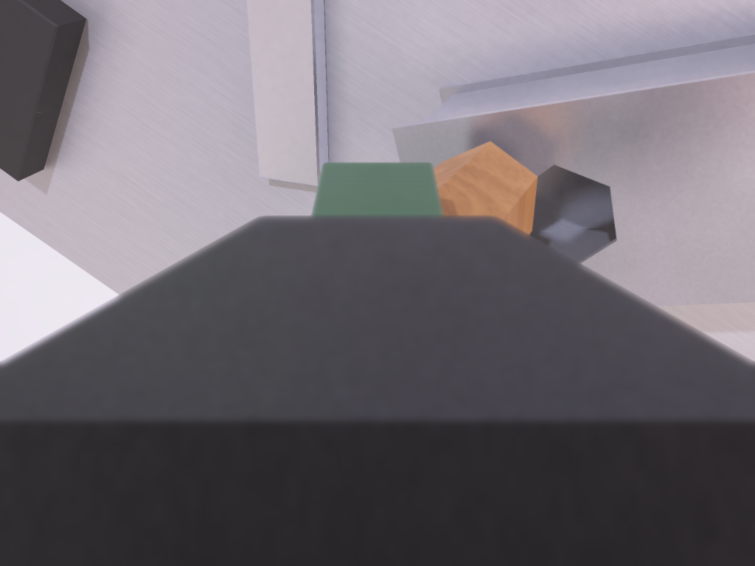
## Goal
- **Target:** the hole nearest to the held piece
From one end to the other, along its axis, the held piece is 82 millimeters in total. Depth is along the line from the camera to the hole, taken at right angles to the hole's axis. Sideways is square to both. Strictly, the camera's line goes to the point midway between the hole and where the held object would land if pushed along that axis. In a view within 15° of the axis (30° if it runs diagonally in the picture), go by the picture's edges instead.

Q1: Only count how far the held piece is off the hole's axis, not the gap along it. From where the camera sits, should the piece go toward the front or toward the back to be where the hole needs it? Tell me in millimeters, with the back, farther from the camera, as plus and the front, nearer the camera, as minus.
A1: +2 mm

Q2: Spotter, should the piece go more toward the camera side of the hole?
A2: No

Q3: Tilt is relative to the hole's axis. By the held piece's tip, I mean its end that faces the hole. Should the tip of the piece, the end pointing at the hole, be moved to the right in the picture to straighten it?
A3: No

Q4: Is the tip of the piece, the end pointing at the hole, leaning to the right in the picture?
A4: Yes

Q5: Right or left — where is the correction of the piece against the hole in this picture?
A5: Right

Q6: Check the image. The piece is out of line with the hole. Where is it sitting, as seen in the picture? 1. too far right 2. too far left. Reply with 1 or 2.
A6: 2

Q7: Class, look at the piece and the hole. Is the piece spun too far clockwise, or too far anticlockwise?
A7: clockwise

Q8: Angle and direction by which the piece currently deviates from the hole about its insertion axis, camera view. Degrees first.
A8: 14° clockwise
